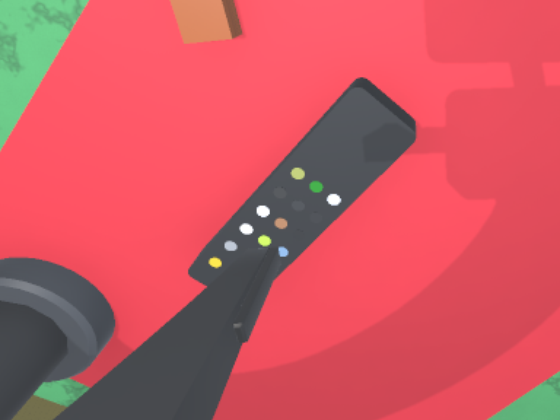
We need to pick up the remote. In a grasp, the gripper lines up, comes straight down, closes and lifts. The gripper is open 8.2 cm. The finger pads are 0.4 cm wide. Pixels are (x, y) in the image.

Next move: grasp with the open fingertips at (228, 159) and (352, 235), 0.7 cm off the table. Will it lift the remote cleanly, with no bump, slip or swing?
Yes
